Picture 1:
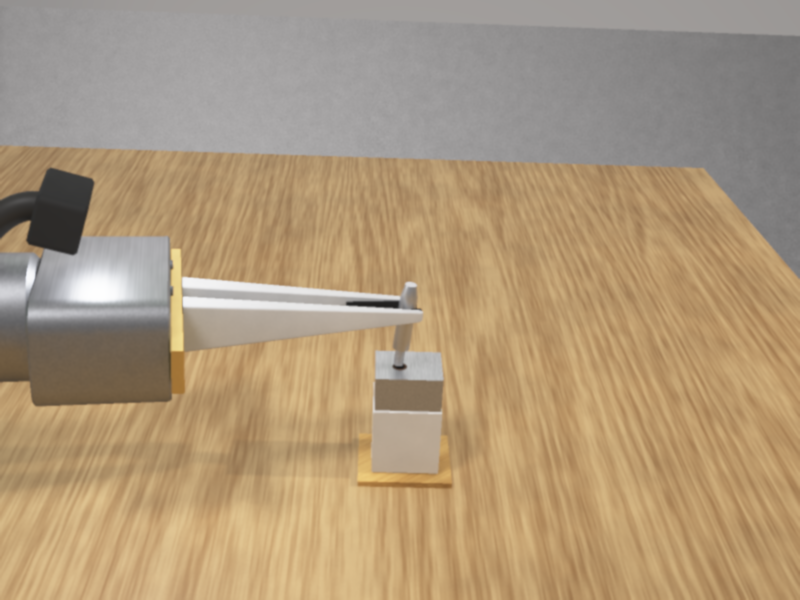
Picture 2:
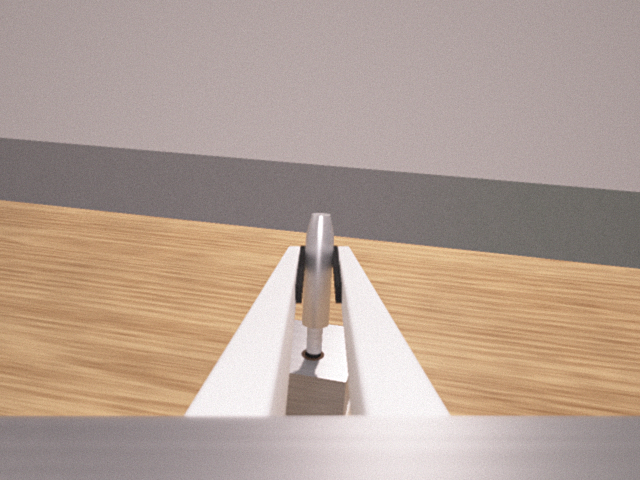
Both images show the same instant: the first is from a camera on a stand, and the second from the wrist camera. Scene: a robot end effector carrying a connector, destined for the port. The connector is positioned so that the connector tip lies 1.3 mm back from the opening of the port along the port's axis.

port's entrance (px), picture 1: (399, 366)
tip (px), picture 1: (398, 364)
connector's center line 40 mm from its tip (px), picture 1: (408, 300)
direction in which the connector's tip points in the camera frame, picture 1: [-0.14, 0.89, 0.43]
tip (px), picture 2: (313, 352)
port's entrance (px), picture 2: (312, 354)
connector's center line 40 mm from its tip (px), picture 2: (319, 242)
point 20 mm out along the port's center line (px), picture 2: (315, 303)
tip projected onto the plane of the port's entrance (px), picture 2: (313, 356)
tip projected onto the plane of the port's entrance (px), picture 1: (397, 366)
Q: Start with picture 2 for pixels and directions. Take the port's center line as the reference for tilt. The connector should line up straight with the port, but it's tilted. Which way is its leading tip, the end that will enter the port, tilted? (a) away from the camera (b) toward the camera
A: b
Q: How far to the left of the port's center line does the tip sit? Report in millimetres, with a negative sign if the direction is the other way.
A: -0.3
